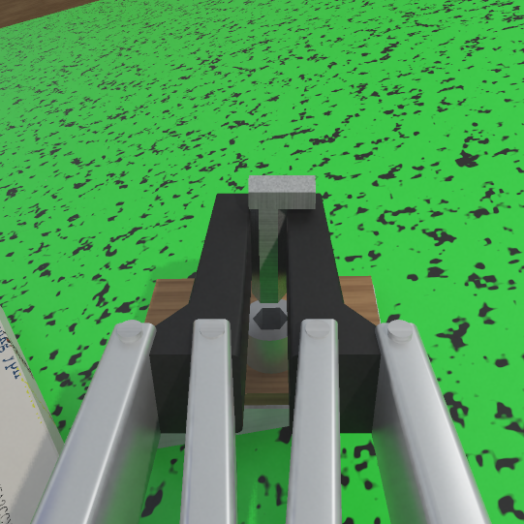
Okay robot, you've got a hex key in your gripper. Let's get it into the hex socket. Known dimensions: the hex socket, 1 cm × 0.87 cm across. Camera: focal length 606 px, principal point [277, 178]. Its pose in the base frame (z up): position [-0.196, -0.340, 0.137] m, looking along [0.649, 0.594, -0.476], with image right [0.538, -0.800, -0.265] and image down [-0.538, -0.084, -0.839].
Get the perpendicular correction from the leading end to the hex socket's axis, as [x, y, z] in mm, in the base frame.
[-0.9, -0.7, 0.0]
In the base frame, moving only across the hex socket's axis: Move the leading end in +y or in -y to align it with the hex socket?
-y
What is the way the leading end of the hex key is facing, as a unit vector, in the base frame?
[-0.15, 0.22, -0.96]
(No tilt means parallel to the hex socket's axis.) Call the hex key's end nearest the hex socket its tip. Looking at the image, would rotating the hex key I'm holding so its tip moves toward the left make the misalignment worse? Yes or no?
Yes
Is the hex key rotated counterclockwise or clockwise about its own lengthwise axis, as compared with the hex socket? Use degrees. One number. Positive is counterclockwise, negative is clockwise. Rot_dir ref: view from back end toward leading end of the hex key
+1
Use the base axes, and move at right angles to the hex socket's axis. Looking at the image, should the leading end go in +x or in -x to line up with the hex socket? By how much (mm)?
1 mm -x
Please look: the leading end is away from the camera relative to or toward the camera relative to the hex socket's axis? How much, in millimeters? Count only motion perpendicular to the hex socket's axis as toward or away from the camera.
1 mm away
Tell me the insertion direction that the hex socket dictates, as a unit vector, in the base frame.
[-0.13, 0.20, -0.97]
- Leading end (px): [269, 294]
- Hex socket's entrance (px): [270, 318]
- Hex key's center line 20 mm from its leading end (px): [268, 234]
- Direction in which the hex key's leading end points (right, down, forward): [0.00, 0.87, 0.50]
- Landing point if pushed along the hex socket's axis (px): [270, 315]
